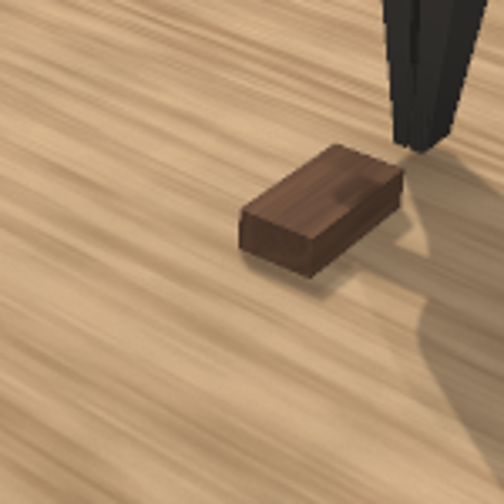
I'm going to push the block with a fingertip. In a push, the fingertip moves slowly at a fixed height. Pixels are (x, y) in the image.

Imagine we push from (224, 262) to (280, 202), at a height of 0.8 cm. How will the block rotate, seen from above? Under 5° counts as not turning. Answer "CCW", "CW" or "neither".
CW
